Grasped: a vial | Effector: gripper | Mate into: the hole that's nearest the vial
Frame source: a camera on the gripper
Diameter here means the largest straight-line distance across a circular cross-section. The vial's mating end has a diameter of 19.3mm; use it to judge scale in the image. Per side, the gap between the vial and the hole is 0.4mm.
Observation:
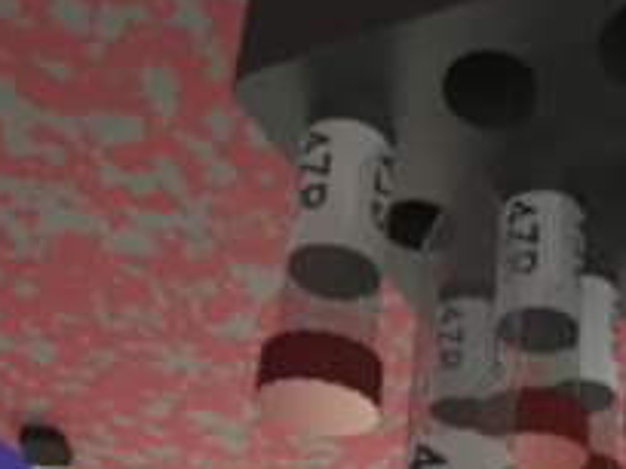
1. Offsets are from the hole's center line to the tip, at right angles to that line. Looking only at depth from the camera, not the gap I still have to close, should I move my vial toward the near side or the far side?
Toward the near side.
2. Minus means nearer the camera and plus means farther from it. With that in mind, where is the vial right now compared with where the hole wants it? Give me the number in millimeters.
+2.2 mm
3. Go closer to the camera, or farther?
Closer.
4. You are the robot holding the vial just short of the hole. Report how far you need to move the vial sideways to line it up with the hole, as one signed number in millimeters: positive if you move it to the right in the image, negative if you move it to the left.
+1.4 mm
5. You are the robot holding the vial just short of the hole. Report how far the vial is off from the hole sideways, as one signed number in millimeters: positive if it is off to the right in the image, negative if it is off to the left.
-1.4 mm
